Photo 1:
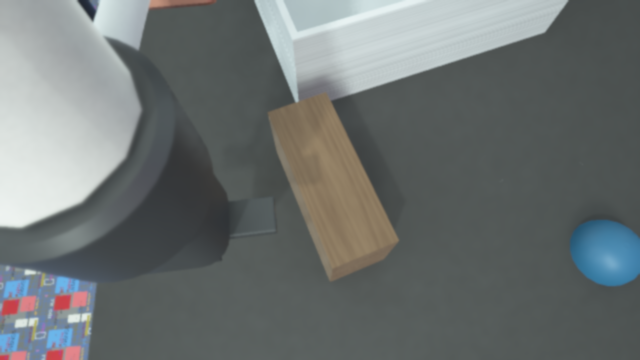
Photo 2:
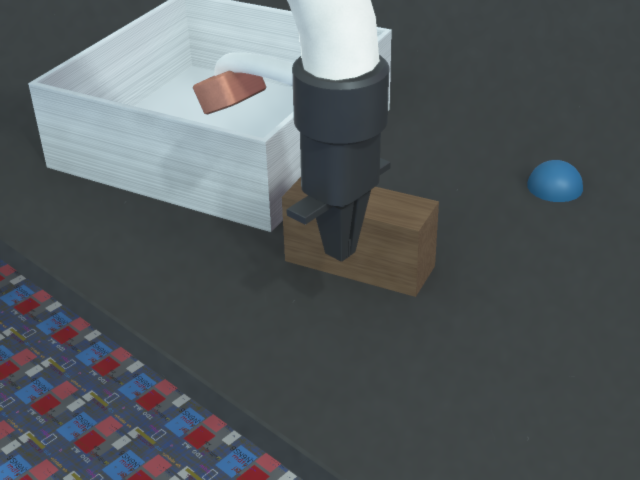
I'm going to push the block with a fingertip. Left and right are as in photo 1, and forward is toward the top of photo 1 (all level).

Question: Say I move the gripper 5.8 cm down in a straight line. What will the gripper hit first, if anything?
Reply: Nothing
